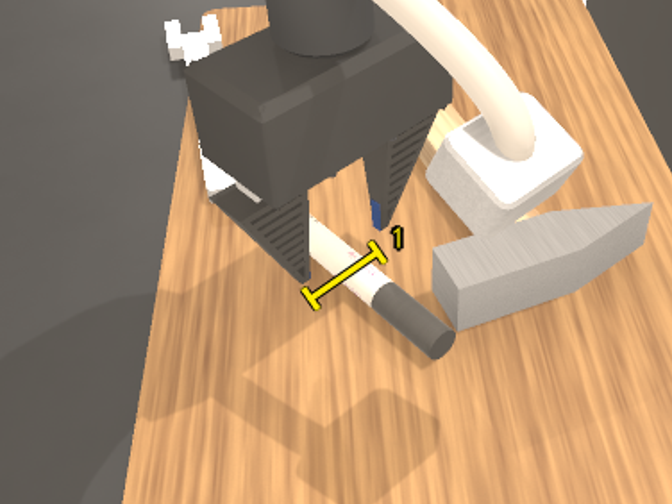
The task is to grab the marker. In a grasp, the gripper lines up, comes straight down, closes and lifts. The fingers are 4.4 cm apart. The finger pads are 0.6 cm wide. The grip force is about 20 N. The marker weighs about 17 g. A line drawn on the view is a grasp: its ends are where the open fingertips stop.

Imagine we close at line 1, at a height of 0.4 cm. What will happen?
It's held firmly, and lifts cleanly.
